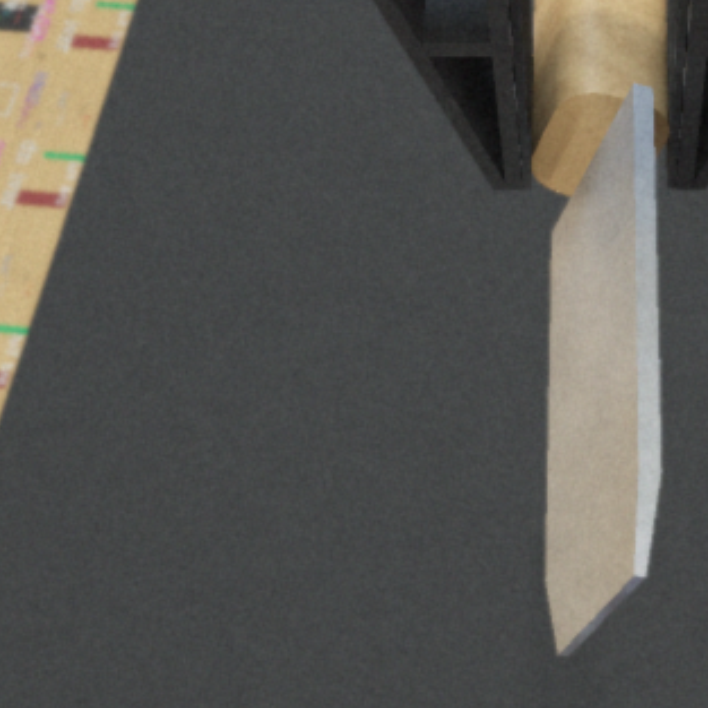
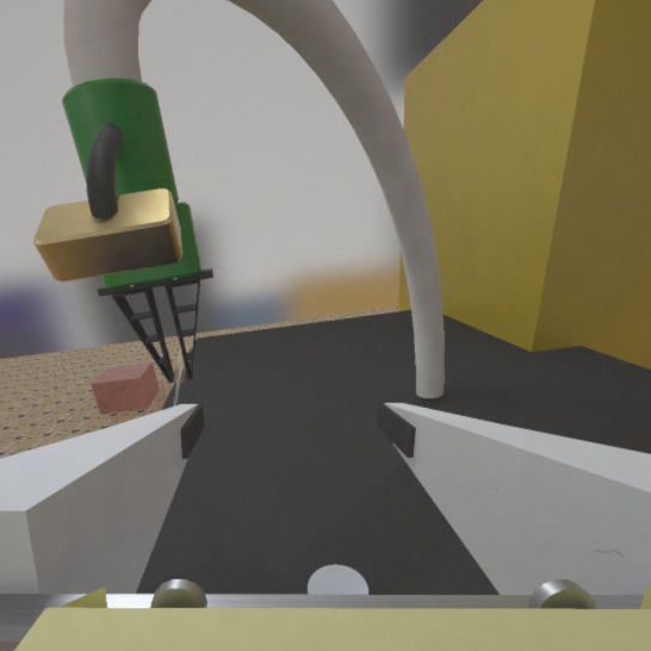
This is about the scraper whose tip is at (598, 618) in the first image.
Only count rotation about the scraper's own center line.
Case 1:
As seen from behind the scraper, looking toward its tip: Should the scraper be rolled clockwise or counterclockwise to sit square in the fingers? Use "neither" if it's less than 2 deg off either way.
Clockwise

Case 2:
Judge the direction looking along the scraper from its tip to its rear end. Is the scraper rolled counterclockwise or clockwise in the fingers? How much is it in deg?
20 deg clockwise

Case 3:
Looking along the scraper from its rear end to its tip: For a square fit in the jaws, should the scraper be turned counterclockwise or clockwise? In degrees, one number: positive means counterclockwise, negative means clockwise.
-20
